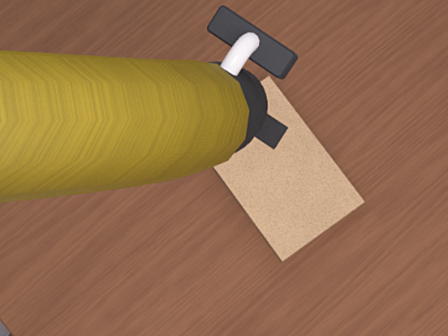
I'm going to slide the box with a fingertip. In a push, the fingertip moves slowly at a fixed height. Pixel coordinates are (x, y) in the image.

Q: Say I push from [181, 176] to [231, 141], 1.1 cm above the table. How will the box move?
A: It slides, and turns clockwise by about 20° (seen from above).

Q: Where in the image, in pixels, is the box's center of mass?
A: [275, 168]
